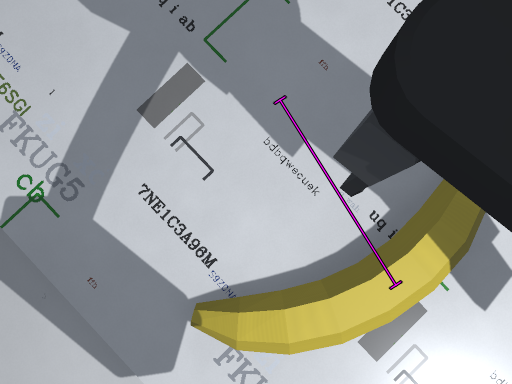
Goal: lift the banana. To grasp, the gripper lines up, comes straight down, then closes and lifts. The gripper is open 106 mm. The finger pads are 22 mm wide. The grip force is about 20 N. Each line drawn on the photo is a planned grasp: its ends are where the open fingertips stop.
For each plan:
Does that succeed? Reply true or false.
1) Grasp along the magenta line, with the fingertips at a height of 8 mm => false
